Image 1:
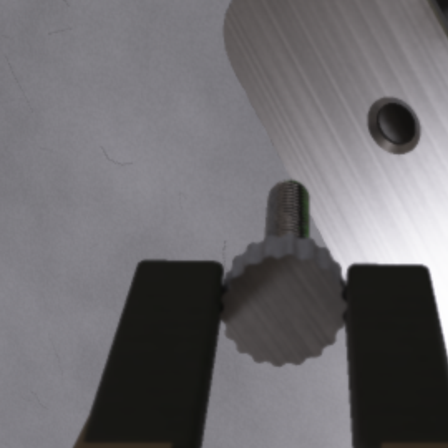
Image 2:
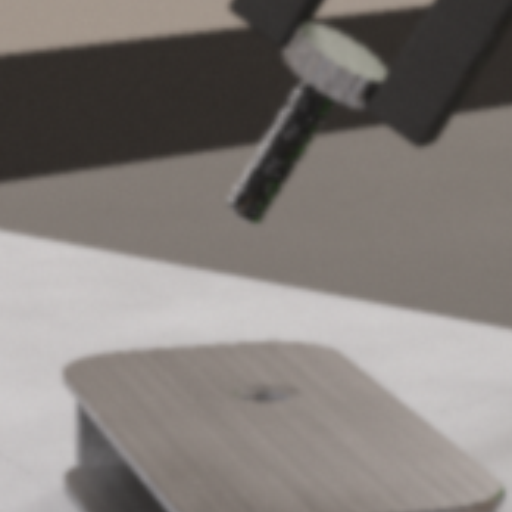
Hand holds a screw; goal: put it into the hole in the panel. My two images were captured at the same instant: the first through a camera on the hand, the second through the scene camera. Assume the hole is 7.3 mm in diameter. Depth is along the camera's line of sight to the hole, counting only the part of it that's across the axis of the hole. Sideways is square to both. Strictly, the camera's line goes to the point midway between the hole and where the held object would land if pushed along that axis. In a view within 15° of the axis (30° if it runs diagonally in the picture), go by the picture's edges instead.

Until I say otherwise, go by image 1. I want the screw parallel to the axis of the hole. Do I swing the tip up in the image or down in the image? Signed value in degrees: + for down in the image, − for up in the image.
21

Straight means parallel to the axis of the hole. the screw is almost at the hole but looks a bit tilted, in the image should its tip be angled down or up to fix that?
its tip should be angled down.

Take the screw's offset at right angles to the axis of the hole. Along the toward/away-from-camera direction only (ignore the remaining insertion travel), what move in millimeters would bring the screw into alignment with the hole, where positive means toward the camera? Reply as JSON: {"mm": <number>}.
{"mm": 3.2}

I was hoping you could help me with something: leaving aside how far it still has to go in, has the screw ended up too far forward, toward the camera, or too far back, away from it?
back

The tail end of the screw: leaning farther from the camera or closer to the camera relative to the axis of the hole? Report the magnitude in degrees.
closer, 26°
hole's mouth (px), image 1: (393, 125)
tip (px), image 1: (288, 197)
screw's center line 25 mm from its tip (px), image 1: (284, 297)
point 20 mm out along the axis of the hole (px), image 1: (328, 174)
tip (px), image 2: (242, 212)
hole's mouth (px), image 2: (266, 392)
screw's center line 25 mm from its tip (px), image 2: (334, 68)
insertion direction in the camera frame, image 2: [-0.01, 0.99, 0.11]
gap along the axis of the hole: 0.0261 m
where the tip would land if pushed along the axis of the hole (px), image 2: (243, 394)
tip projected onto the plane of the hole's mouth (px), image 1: (378, 132)
